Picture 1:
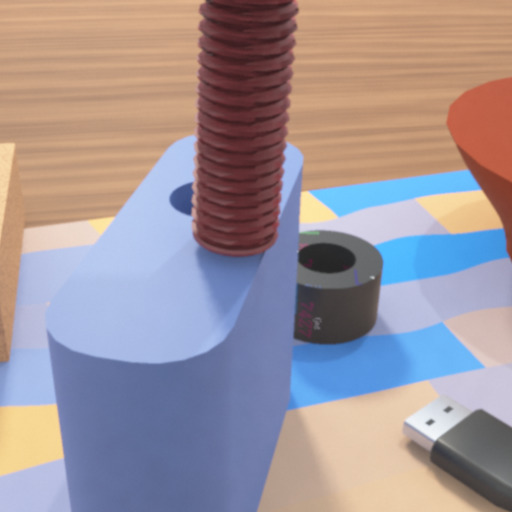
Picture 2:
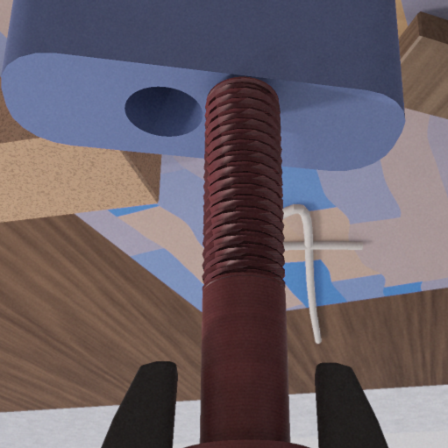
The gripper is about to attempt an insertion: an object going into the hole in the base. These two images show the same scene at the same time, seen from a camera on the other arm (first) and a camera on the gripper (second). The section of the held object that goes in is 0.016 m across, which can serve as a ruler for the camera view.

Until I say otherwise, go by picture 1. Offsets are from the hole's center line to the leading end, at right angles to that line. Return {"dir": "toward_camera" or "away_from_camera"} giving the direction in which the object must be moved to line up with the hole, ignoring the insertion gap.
{"dir": "away_from_camera"}

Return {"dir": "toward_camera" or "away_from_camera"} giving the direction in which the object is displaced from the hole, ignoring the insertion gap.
{"dir": "toward_camera"}

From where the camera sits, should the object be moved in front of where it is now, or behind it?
behind

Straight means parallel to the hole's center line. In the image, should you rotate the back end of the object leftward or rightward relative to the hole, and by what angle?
Leftward, 3°

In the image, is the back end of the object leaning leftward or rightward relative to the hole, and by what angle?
Rightward, 3°

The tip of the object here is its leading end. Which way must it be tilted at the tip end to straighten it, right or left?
right

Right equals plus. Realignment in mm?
-4.3 mm

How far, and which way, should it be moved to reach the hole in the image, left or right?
4.3 mm left
